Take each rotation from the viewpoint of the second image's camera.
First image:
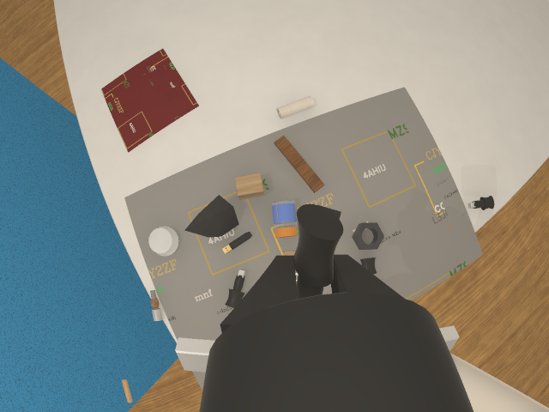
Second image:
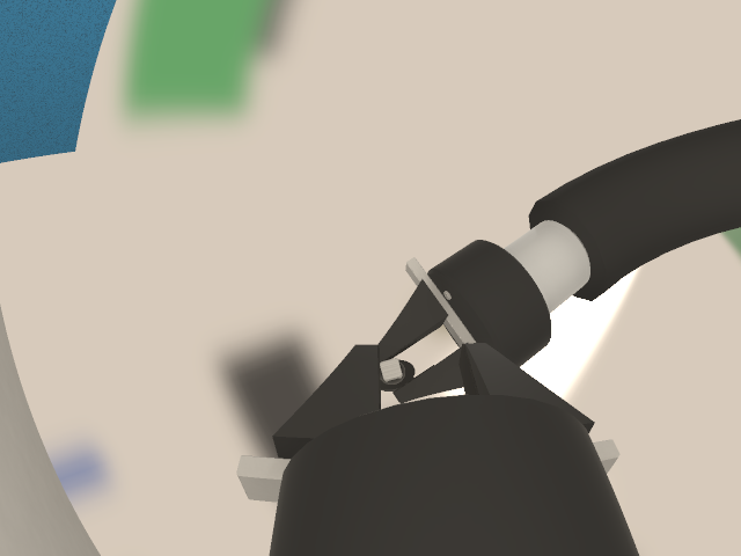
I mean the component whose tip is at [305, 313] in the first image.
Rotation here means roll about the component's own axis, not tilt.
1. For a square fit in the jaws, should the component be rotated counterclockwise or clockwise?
Counterclockwise
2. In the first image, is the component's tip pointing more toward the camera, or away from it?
Away
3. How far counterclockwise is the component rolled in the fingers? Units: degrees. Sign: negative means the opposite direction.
-18
